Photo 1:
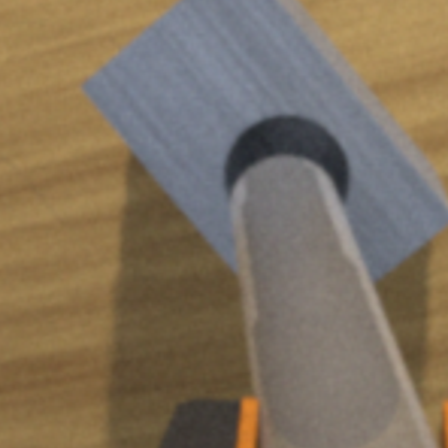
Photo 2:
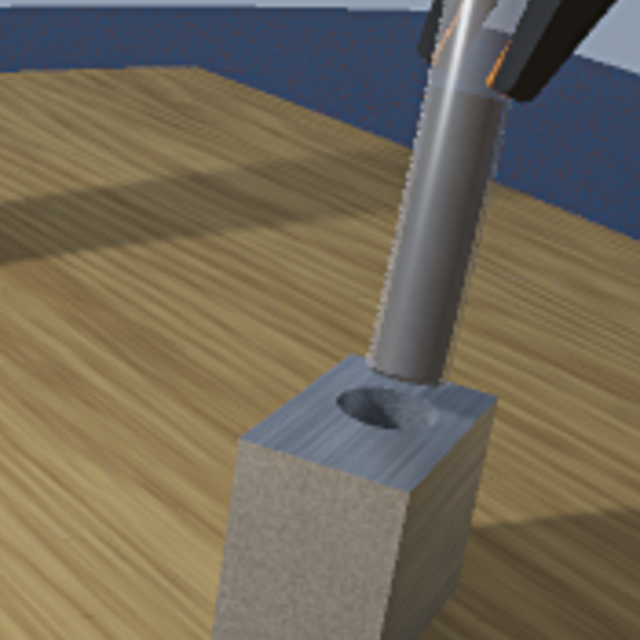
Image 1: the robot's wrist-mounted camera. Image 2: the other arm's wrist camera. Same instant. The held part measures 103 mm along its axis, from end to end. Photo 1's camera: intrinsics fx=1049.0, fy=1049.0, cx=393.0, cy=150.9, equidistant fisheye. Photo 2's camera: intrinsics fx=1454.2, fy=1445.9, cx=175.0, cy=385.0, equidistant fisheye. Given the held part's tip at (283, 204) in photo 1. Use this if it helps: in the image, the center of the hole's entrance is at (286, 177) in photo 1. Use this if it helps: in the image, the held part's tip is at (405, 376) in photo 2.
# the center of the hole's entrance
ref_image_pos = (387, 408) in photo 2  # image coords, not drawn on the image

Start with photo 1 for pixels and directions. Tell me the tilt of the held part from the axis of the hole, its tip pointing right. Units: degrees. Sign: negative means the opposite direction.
-9
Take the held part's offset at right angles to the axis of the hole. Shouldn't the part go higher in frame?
Yes
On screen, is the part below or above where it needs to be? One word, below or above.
below
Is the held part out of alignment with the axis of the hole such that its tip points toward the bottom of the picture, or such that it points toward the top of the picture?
up
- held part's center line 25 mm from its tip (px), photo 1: (300, 272)
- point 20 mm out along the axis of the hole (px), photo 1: (277, 203)
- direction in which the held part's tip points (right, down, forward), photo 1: [-0.19, -0.32, 0.93]
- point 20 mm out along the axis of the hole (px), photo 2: (403, 314)
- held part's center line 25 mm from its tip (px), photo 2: (434, 253)
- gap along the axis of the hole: 6.7 mm
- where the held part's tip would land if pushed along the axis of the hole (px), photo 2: (400, 407)
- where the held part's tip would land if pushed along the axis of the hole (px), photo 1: (286, 195)
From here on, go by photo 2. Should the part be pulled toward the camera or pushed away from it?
pulled
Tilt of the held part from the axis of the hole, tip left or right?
left
